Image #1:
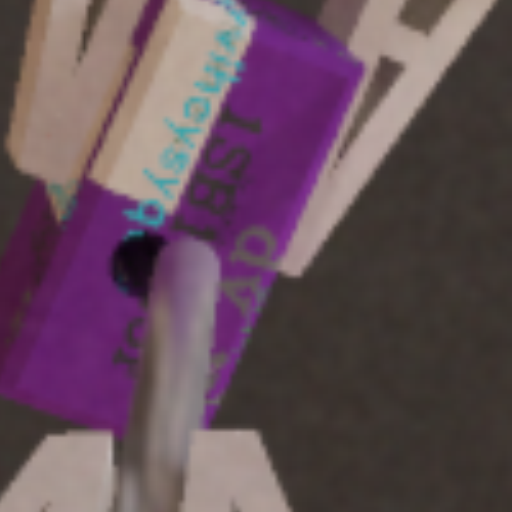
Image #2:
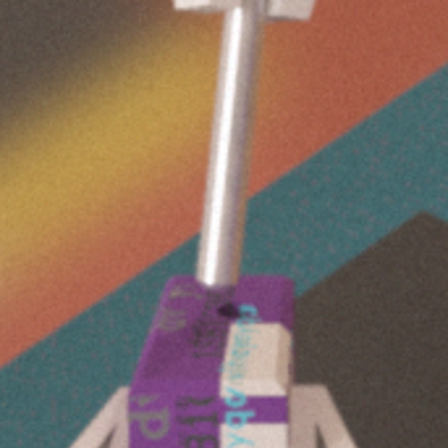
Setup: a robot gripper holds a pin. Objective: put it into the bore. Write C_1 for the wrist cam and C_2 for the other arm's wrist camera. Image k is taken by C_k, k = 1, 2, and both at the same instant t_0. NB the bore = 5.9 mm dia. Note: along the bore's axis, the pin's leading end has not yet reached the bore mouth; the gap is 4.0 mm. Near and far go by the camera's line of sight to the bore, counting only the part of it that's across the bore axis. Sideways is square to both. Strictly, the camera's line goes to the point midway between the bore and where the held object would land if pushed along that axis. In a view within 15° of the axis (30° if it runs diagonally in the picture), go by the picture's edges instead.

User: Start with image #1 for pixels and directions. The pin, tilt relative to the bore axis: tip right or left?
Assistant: right
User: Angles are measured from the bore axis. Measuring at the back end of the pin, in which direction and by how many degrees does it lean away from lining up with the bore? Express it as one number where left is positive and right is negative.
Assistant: +14°
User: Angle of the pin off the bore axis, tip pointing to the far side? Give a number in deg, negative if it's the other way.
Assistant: -4
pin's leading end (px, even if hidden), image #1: (187, 264)
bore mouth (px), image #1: (144, 265)
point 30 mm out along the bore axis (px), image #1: (191, 376)
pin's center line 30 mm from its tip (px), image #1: (161, 444)
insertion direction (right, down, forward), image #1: [-0.22, -0.08, 0.97]
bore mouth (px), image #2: (237, 310)
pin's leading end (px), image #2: (216, 288)
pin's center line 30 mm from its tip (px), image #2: (240, 61)
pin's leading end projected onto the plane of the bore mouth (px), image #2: (217, 316)
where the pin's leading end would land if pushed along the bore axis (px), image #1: (181, 251)
